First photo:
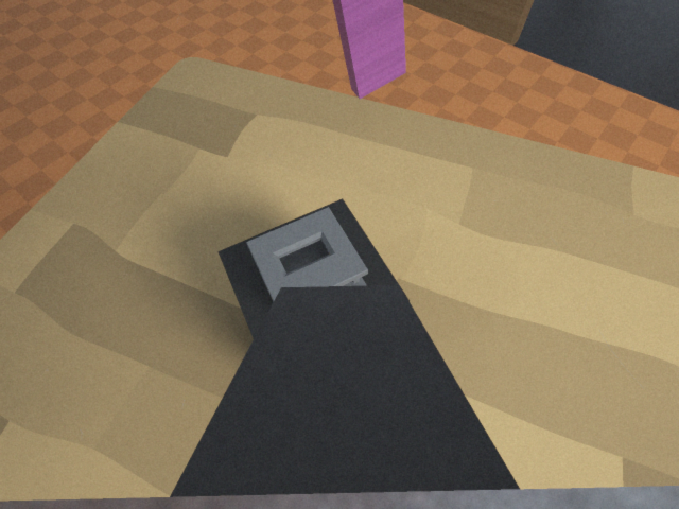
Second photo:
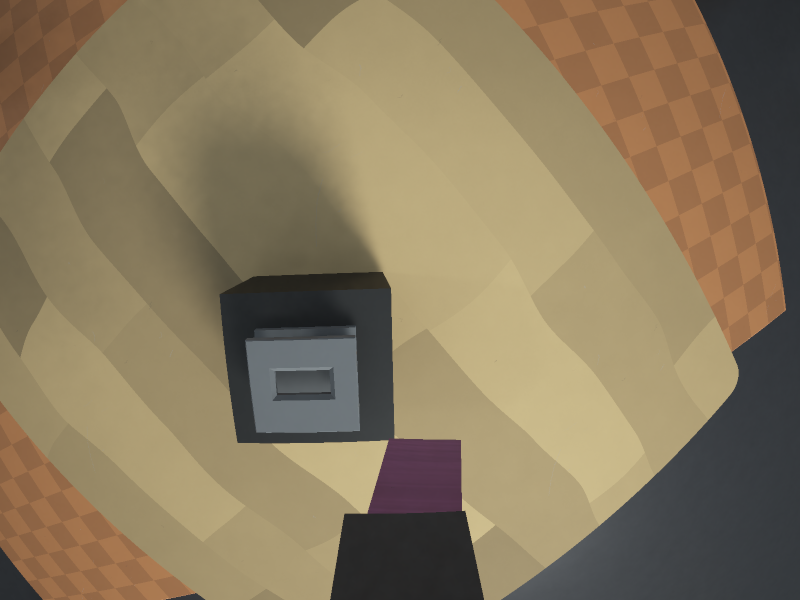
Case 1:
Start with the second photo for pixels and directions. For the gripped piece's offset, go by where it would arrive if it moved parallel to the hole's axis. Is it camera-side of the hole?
Yes.
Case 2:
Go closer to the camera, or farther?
Farther.
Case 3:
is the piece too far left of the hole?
no
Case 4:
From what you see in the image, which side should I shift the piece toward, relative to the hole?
The left
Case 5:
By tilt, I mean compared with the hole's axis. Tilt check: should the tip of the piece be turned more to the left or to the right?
left
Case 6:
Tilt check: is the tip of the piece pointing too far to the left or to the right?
right
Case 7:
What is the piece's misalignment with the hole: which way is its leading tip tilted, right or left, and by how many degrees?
Right, 12 degrees
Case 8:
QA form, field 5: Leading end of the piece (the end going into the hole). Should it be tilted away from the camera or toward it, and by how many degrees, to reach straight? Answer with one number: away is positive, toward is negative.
2°
